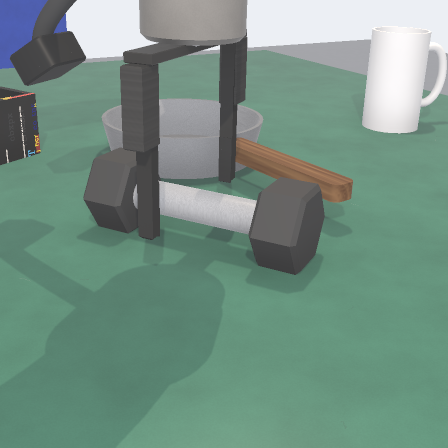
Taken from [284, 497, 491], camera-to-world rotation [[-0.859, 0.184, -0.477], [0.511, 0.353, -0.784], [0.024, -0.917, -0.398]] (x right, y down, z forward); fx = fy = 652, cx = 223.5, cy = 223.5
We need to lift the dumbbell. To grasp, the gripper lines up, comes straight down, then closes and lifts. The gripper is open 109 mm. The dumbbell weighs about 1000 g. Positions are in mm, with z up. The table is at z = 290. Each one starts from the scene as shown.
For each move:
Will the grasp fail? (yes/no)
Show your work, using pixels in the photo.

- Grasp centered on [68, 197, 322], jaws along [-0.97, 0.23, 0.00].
Open fingertips: [184, 248] and [348, 230]
Their height above the table: 32 mm
Way in: clear.
The fingers overlap it by 18 mm from their tips.
They meet a corner or a slope.
That's too steep for friction to hold.
Answer: yes

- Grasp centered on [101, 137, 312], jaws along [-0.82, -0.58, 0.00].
Open fingertips: [136, 260] and [211, 202]
Their height above the table: 22 mm
Way in: clear.
The fingers overlap it by 17 mm from their tips.
Width at the pads: 24 mm
Once gripped, the pads press on it head-on.
Weight: about 1000 g
Center of mass: [201, 206], 2 mm horizontally from the middle of where it's gripped
The pads can hold that.
Answer: no

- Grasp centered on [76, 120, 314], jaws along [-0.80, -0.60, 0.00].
Open fingertips: [162, 240] and [226, 187]
Their height above the table: 24 mm
Way in: clear.
The fingers overlap it by 16 mm from their tips.
Width at the pads: 24 mm
Once gripped, the pads press on it head-on.
Weight: about 1000 g
Center of mass: [201, 206], 2 mm horizontally from the middle of where it's gripped
The pads can hold that.
Answer: no

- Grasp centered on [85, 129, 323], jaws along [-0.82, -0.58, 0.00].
Open fingertips: [153, 234] and [224, 182]
Their height above the table: 33 mm
Way in: clear.
The fingers overlap it by 6 mm from their tips.
They meet a corner or a slope.
That's too steep for friction to hold.
Answer: yes
